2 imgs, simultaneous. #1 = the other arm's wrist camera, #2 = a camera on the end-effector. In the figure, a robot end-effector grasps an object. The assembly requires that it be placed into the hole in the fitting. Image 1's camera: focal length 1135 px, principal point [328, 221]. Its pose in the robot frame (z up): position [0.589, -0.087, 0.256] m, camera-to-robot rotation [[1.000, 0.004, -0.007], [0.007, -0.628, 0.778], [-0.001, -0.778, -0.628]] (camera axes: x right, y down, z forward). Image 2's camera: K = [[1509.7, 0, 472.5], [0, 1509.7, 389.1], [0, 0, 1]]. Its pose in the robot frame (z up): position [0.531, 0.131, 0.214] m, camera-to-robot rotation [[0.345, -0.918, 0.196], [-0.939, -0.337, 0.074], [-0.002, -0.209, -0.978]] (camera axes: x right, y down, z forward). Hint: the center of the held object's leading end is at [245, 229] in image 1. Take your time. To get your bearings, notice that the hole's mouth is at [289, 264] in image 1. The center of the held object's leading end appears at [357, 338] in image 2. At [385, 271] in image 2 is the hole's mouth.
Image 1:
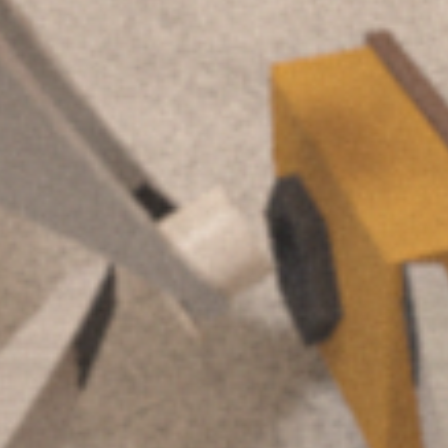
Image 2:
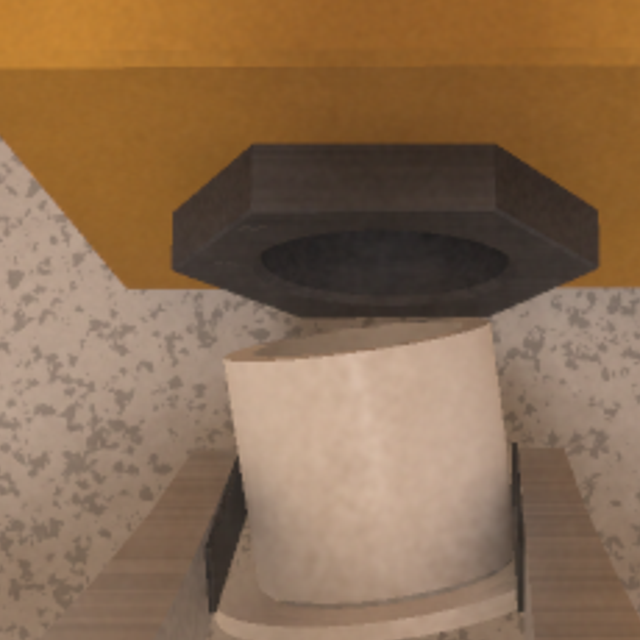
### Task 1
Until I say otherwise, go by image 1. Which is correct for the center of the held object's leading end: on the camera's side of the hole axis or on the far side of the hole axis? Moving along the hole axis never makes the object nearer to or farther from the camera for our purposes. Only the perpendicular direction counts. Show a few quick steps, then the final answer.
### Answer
Image 1: leading end at [245, 229], hole at [289, 264]
Image 2: leading end at [357, 338], hole at [385, 271]
Let g be the gap along the axis, d the offset away from image 1's camera, and s the offset downward in image 1
s ≈ -12.2 mm
In image 1 it looks 9.7 mm out along the axis: 0.97 g + 0.22 d = 9.7
In image 2 it looks -2.9 mm across the axis (right is positive): -0.71 d + 0.7 s = -2.9
Solving: g = 11.8 mm, d = -7.9 mm
Final answer: camera's side

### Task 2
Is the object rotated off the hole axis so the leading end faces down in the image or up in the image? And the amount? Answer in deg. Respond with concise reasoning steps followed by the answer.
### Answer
Leading end at [245, 229]
10 mm back along its center line: [215, 249]
If it were straight, that would be at [210, 237]
The difference has a component of 12.3 px down in the image
At about 3.63 px/mm, that's 12.3 / 3.63 = 3.4 mm
Its tail end leans asin(3.4 / 10) = 20° that way, so its leading end points up in the image
Final answer: 20 deg up

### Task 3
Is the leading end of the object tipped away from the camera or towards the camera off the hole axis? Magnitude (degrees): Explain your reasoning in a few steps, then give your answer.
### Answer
If it were straight, the object would be seen about 79° from end-on
It's seen about 87° from end-on
Its tail end leans 87 - 79 = 8° away from the camera, so its leading end points towards the camera
Final answer: 8 deg towards

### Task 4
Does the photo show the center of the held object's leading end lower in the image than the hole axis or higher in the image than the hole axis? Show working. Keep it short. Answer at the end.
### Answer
Leading end at [245, 229], hole at [289, 264]
Gap along the axis ≈ 11.8 mm
Pushed straight in, it lands at [285, 220]
Its miss has a component of 43.1 px up in the image
Scale that way ≈ 3.53 px/mm
Offset = 43.1 / 3.53 = 12.2 mm
Final answer: higher

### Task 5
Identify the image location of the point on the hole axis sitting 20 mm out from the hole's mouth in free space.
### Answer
[222, 280]

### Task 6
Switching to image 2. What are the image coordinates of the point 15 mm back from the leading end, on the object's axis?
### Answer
[376, 474]

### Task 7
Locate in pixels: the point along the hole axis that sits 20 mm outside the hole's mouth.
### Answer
[383, 437]

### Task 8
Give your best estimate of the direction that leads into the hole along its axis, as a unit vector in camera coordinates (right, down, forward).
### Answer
[0.00, -0.98, 0.21]

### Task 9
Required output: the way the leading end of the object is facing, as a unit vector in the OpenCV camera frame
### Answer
[-0.13, -0.98, -0.14]

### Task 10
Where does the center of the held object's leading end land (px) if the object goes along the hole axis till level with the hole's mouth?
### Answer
[359, 233]

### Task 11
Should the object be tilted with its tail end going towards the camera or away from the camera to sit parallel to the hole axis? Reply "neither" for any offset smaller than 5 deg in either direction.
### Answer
towards

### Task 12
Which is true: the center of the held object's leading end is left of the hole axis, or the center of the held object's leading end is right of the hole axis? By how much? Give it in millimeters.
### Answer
3.0 mm left

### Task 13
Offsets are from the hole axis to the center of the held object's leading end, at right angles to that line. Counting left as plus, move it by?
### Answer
-3.0 mm

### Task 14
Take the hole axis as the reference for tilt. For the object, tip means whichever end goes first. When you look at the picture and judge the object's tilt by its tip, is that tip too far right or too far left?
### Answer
The tip is too far left.

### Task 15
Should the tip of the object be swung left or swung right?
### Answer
It should be swung right.
